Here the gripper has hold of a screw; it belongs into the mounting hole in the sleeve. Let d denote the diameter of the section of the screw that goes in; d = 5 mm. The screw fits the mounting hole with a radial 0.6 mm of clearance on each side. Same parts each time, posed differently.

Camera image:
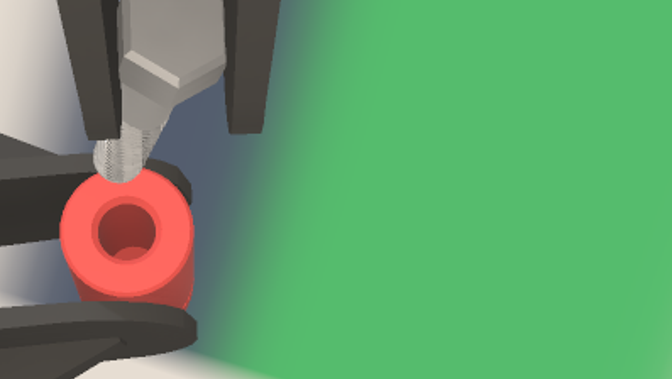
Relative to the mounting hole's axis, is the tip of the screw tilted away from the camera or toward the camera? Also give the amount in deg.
Away, 3°
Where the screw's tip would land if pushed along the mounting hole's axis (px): (126, 207)
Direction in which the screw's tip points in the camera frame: [-0.18, 0.09, 0.98]

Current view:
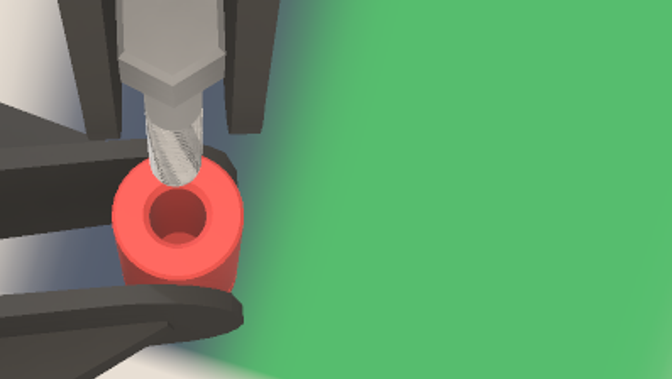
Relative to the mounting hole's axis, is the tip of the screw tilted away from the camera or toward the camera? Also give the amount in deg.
0°
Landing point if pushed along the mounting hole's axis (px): (177, 214)
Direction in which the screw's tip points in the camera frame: [0.02, 0.11, 0.99]

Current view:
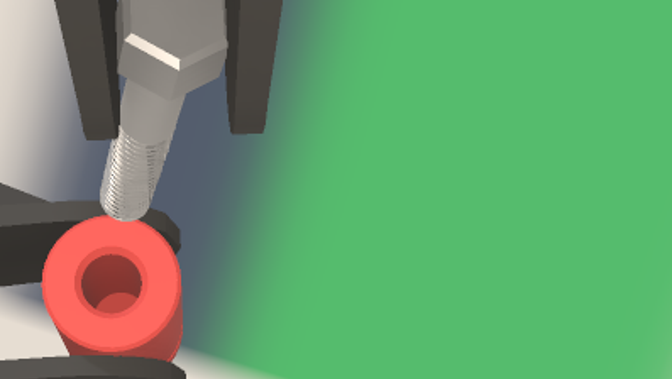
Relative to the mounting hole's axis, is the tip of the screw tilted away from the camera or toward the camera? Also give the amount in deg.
Toward, 7°
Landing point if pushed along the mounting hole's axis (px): (130, 230)
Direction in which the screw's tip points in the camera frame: [-0.16, 0.26, 0.95]

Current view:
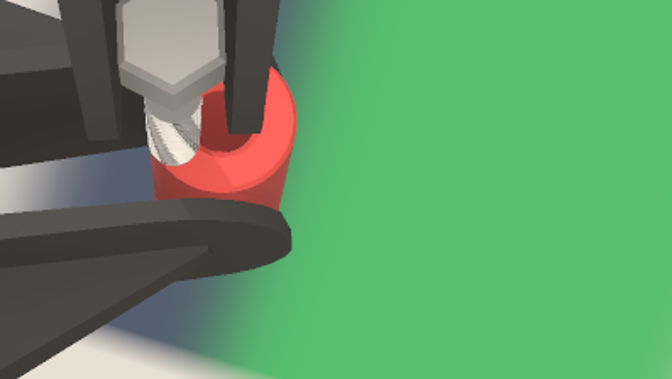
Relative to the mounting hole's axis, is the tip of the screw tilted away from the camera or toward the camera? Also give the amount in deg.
Away, 5°
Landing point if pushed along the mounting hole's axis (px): (174, 142)
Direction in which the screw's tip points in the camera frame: [0.01, 0.02, 1.00]

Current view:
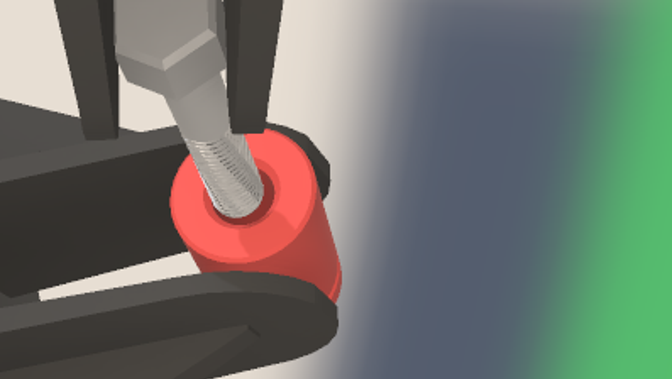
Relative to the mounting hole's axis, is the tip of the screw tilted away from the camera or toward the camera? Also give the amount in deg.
0°
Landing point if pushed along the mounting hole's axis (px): (242, 205)
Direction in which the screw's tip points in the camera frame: [0.23, 0.25, 0.94]

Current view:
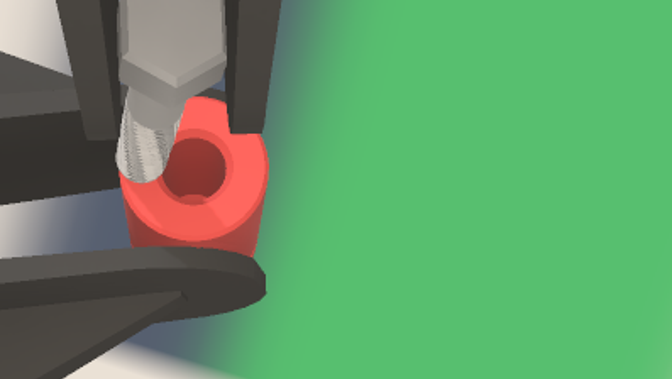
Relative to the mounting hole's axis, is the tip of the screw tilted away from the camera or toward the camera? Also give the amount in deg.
Away, 2°
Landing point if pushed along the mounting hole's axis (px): (141, 160)
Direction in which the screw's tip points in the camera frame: [-0.10, 0.09, 0.99]

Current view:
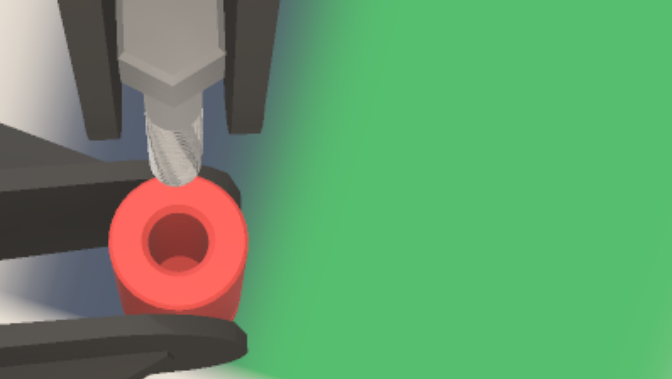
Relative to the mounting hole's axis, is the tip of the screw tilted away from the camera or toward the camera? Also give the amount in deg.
0°
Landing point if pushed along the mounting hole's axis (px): (176, 193)
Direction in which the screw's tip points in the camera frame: [0.02, 0.11, 0.99]

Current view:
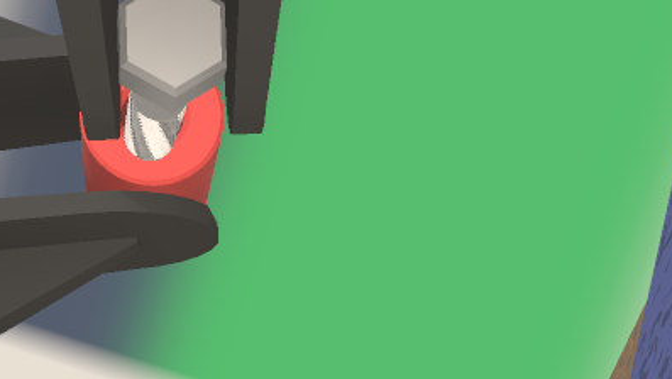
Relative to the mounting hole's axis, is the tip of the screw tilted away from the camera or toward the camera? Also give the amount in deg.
Away, 6°
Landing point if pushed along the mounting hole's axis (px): (148, 150)
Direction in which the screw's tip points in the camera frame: [-0.07, 0.00, 1.00]
